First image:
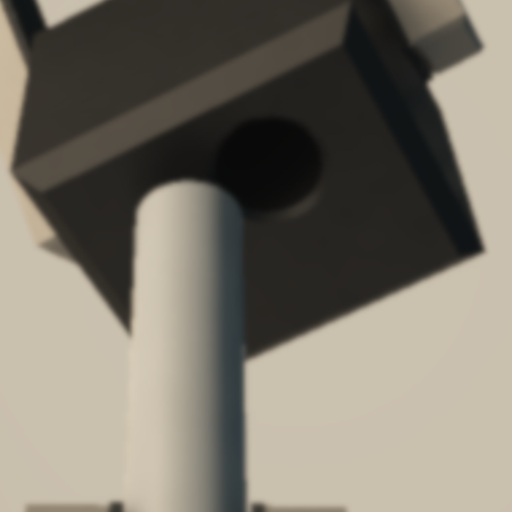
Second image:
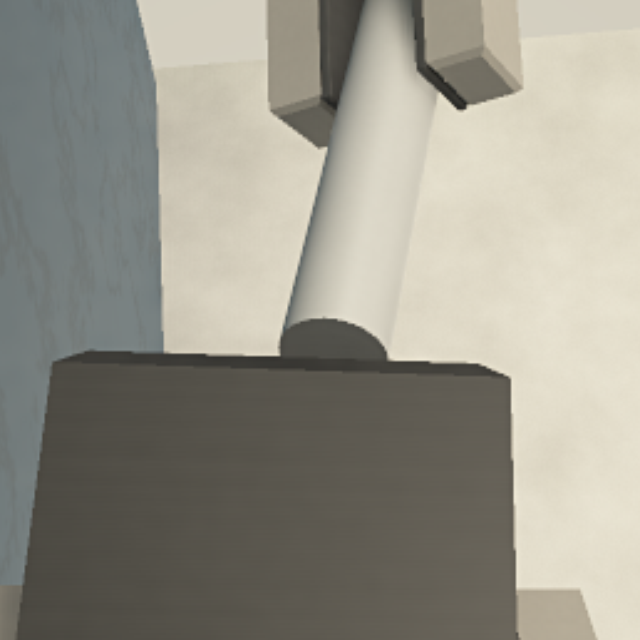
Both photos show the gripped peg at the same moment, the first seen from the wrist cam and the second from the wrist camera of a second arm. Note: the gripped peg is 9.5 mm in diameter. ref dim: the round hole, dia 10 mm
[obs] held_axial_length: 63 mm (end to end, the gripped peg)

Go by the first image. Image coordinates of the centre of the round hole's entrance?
(269, 170)
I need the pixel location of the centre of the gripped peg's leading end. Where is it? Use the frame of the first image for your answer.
(189, 219)
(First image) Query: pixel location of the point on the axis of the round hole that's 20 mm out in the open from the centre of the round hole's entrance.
(282, 293)
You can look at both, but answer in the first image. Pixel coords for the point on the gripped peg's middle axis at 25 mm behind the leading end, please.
(187, 447)
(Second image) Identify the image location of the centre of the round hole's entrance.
(239, 399)
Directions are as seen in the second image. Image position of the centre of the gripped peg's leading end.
(333, 355)
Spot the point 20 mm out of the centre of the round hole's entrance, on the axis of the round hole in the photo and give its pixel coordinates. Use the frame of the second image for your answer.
(252, 198)
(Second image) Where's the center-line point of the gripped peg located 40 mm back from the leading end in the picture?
(398, 55)
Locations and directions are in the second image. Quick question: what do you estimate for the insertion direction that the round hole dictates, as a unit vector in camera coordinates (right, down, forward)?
[-0.02, 0.90, -0.44]
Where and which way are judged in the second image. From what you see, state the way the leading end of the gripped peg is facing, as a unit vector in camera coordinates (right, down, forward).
[-0.15, 0.77, -0.62]
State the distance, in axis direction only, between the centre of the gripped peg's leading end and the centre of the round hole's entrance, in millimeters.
3.9 mm
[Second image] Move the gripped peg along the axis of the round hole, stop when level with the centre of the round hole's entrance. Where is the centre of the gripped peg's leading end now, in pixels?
(331, 396)
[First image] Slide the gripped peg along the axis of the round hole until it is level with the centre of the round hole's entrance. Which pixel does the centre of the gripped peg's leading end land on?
(189, 197)
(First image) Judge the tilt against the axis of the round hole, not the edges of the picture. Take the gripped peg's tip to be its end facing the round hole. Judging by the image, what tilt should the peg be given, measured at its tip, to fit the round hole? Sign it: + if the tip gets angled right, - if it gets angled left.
-2°
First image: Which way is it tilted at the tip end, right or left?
right
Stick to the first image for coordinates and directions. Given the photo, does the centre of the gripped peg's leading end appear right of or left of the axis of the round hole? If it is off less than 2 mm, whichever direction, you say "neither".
Left
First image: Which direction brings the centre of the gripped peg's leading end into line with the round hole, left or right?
Right
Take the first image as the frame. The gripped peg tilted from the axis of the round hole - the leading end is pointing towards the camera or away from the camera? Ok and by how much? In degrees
Towards, 15°
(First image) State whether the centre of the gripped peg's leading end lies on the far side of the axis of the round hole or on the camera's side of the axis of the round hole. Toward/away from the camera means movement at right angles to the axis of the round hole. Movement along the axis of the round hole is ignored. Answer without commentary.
Far side
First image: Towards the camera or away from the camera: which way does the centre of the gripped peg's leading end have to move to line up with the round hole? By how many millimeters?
Towards, 2.4 mm
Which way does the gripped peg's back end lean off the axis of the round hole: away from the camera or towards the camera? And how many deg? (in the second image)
Away, 12°
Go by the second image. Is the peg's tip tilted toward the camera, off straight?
Yes.
